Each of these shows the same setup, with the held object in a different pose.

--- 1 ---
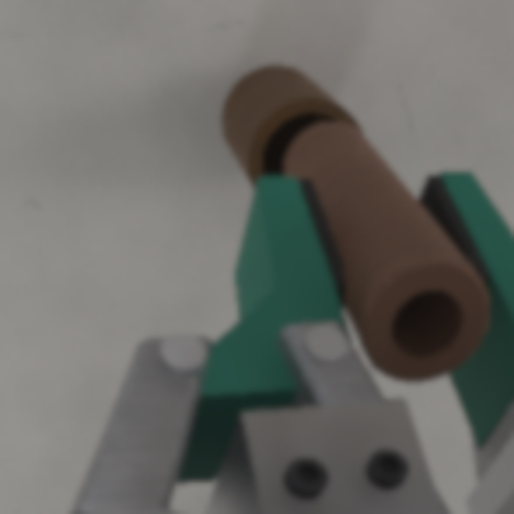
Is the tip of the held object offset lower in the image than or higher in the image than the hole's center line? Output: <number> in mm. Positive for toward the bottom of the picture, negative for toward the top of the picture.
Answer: -2.6

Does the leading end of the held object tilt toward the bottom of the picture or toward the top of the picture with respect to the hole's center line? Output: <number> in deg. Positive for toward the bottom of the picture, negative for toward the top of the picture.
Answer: 0.2
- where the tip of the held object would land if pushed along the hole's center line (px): [310, 144]

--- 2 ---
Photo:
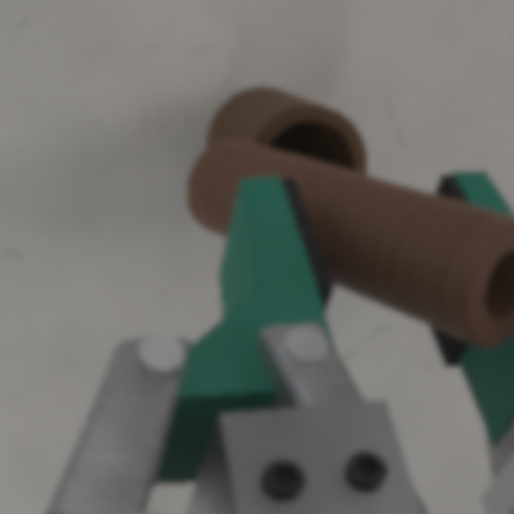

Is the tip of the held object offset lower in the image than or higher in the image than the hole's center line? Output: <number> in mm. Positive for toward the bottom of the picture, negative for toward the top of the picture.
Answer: 1.1

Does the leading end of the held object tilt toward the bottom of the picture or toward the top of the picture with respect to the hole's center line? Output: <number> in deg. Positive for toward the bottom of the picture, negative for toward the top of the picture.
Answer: -0.7
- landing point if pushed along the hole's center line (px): [218, 179]

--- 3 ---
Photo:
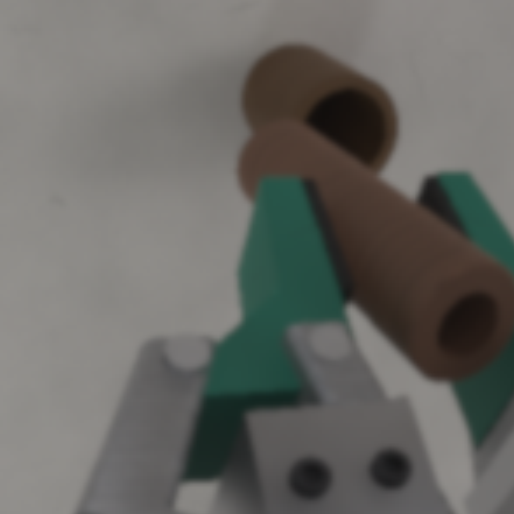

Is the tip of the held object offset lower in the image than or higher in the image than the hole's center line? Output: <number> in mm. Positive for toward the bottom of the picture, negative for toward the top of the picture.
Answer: 0.9

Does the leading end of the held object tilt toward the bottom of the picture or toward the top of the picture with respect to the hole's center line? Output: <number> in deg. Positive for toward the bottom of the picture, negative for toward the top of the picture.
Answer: -0.2
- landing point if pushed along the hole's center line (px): [256, 141]
